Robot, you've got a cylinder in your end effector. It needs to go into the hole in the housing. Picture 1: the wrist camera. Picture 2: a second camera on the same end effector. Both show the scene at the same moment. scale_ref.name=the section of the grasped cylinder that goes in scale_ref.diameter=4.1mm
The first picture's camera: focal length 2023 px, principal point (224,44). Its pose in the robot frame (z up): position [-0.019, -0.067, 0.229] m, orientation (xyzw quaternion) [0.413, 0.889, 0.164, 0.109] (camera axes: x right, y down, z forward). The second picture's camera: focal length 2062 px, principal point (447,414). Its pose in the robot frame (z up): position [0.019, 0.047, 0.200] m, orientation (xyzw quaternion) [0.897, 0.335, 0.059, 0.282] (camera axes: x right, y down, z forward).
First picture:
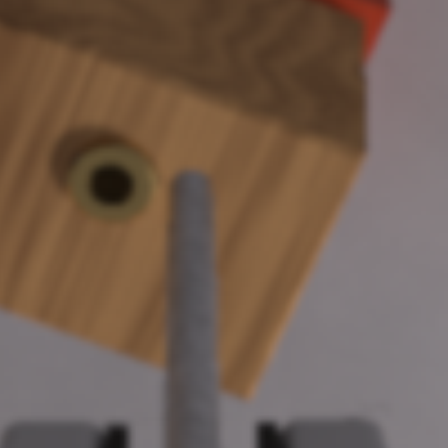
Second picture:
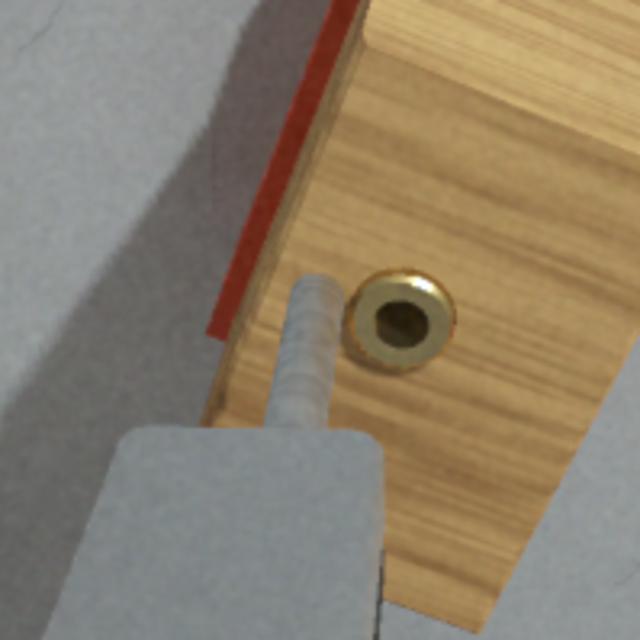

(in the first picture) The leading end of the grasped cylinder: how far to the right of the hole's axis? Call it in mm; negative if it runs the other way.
+7.2
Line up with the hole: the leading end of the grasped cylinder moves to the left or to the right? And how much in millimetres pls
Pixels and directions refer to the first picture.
left, 7.2 mm
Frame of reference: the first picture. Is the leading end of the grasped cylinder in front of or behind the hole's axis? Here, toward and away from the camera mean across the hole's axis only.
in front
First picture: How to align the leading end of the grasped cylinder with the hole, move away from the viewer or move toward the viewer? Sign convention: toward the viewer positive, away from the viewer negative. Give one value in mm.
-6.6
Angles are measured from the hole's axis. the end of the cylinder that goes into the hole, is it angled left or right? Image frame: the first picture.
left
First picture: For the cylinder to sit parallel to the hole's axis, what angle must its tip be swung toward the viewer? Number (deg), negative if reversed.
-3
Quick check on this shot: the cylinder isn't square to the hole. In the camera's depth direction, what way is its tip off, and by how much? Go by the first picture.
Toward the camera, 3°
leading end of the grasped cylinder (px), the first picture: (190,189)
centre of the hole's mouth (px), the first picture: (111,185)
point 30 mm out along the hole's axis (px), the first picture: (70,349)
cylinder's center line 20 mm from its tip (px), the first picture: (191,315)
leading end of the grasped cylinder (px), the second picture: (317,298)
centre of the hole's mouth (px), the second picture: (401,324)
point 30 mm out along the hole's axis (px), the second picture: (357,546)
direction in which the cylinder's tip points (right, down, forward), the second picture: [0.02, -0.48, 0.88]
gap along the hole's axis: 10.7 mm
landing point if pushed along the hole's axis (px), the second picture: (335,230)
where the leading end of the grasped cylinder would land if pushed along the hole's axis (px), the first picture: (198,138)
